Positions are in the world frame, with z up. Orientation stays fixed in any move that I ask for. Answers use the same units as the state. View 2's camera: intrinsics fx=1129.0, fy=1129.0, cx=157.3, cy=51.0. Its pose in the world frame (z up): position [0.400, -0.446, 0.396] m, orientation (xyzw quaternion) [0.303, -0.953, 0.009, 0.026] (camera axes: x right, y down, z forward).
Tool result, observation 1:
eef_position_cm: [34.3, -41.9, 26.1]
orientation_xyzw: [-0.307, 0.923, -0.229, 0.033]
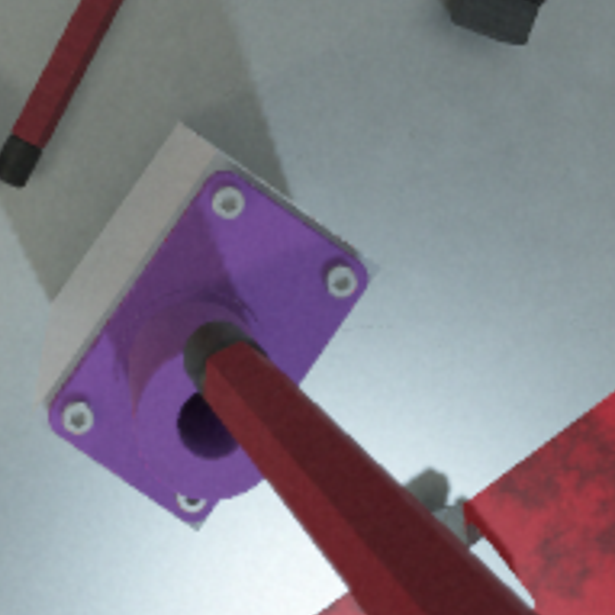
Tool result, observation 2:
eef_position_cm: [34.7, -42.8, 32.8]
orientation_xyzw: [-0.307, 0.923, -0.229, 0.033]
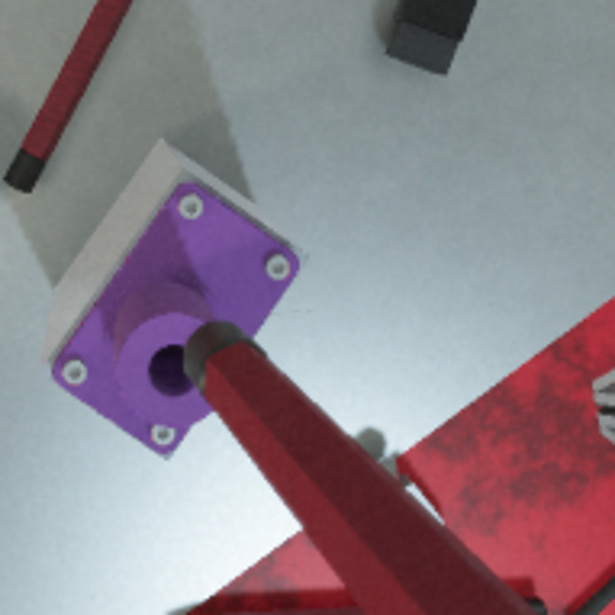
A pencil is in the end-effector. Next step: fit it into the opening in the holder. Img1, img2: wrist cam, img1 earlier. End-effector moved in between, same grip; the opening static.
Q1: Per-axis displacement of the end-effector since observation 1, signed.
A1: [0.4, -0.9, 6.7]

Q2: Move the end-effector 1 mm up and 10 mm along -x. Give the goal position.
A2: [33.7, -42.8, 32.9]
